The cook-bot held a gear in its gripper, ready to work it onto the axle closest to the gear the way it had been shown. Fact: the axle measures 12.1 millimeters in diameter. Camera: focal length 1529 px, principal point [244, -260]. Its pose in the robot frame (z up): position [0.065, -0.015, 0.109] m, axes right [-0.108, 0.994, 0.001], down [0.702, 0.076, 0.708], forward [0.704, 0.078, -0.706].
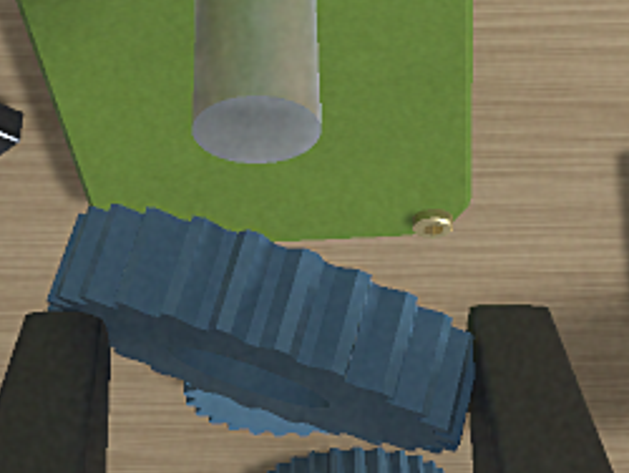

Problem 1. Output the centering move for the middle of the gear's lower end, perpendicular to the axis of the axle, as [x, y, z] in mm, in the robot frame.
[3.0, -1.1, 0.0]
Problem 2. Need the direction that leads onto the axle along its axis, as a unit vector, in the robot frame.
[0.00, 0.00, -1.00]
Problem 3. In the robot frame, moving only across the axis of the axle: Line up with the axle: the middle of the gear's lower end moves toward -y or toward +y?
-y
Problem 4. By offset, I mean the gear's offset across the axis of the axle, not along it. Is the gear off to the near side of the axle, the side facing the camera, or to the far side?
near
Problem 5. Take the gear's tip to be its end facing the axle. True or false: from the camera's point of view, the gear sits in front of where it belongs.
True
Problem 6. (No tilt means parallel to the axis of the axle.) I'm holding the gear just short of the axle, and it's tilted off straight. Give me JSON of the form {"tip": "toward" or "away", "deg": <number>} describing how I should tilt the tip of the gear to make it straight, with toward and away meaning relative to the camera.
{"tip": "away", "deg": 14}
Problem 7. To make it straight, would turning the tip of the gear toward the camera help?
No
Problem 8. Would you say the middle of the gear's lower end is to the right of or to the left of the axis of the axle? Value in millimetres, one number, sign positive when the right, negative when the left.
1.4
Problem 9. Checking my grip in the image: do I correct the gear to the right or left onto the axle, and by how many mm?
Left, 1.4 mm
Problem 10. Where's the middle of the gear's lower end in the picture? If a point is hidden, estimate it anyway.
[274, 288]
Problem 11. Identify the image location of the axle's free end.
[256, 130]
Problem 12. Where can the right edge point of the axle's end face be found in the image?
[321, 129]
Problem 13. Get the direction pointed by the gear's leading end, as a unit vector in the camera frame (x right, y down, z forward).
[0.31, -0.82, 0.49]
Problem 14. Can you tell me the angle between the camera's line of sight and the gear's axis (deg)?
79°
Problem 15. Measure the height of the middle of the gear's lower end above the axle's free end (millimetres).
16.7 mm
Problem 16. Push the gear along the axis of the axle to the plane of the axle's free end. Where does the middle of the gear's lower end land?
[271, 114]
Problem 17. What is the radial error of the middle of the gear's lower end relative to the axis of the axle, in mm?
3.2 mm
